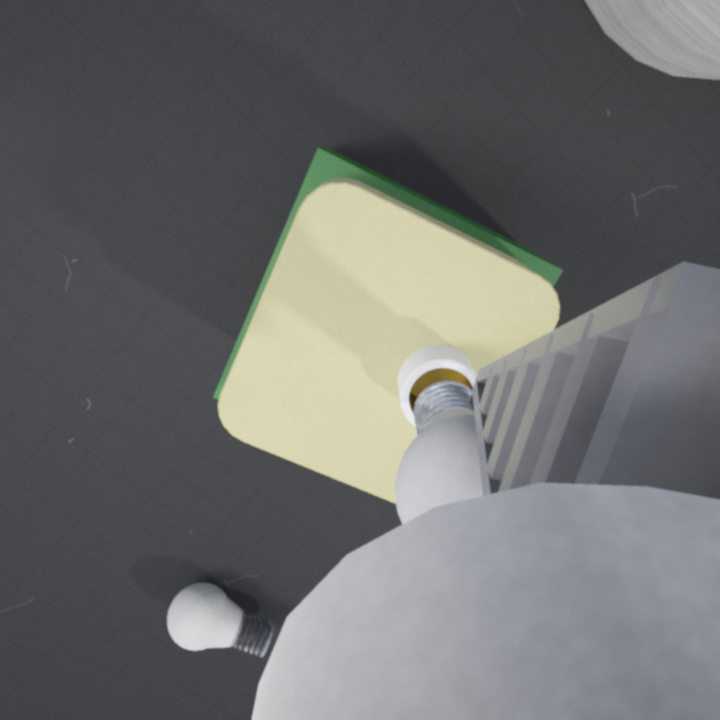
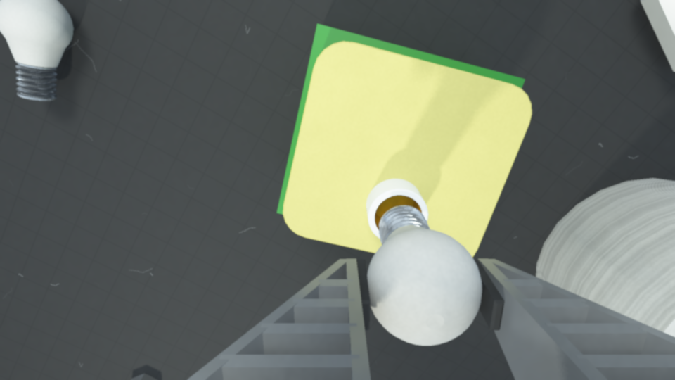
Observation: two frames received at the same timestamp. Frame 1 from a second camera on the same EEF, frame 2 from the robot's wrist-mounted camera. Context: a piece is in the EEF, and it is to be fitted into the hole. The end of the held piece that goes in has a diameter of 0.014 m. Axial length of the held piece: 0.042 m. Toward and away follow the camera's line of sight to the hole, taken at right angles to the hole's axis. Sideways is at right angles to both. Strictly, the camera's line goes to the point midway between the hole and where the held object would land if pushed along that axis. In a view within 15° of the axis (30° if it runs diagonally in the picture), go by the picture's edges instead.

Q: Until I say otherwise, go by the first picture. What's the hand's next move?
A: It's lined up and straight, so guide it straight in.
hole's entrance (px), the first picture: [441, 398]
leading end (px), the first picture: [446, 409]
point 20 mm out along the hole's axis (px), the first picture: [455, 443]
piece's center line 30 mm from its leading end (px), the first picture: [472, 493]
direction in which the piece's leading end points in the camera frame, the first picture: [0.00, -0.34, 0.94]
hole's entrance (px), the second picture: [398, 217]
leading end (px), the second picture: [402, 226]
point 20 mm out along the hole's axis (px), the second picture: [409, 249]
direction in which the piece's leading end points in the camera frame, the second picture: [0.00, -0.34, 0.94]
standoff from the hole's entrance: 6.3 mm
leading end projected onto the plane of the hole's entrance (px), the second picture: [399, 217]
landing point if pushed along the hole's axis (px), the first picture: [441, 397]
